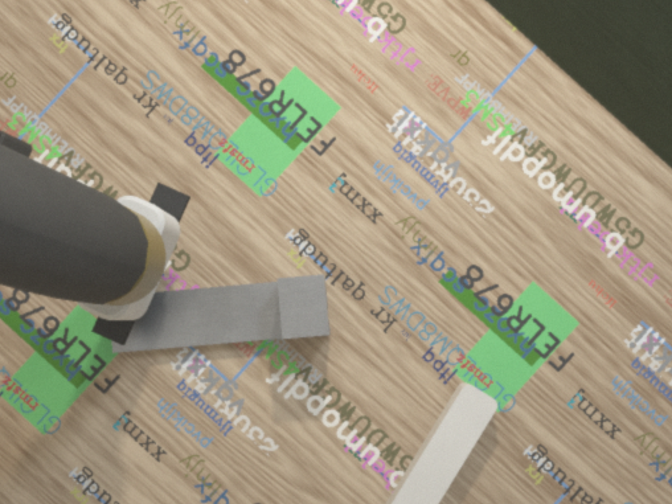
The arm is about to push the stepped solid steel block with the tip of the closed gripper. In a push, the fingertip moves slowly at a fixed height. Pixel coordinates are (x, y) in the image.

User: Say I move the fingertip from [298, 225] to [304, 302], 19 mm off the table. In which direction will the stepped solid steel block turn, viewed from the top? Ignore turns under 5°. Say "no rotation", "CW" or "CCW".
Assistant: CW
